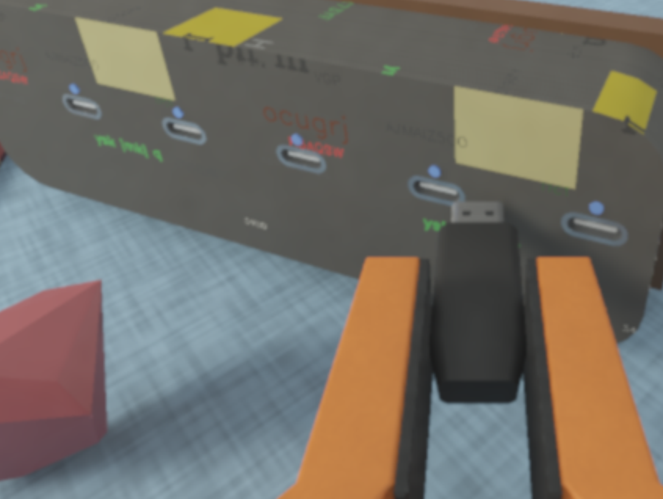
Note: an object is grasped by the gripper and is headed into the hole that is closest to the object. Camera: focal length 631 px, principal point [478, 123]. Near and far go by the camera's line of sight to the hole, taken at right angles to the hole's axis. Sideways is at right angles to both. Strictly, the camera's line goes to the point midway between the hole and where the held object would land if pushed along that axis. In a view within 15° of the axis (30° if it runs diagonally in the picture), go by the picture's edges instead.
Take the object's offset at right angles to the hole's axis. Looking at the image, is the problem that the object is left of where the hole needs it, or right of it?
It's right of it.
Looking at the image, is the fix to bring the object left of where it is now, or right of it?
The fix is to bring it left.
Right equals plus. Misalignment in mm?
7.1 mm
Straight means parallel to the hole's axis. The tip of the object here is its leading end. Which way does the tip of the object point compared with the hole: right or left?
Left
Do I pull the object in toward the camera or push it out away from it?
Push it out away from the camera, 3.9 mm.
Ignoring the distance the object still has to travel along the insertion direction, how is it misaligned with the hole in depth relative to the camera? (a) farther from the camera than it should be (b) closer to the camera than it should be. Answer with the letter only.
b
